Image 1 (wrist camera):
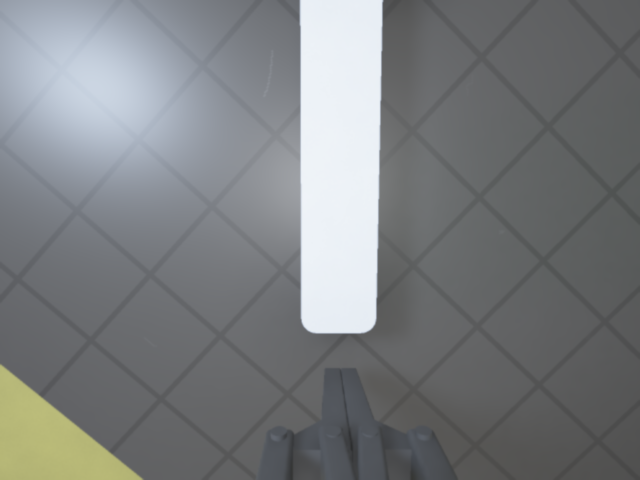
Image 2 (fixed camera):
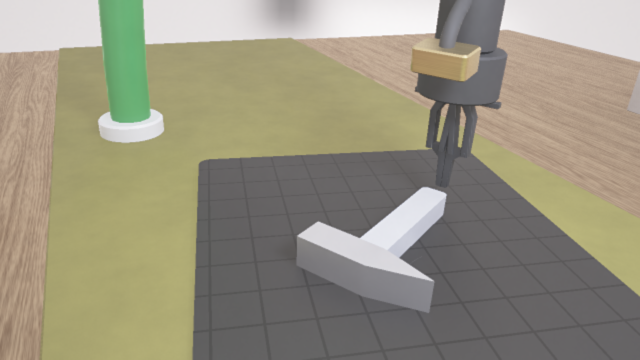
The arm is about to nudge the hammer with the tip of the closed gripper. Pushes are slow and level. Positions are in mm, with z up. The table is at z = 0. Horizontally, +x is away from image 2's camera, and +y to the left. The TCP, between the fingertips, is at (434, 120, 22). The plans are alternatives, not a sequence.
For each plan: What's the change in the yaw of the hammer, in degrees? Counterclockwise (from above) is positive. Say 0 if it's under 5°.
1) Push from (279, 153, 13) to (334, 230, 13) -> 49
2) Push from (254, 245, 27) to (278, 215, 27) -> 19
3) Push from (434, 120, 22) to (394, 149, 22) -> 0
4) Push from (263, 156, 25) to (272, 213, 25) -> -20
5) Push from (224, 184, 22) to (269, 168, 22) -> 22
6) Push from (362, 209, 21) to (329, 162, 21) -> -32
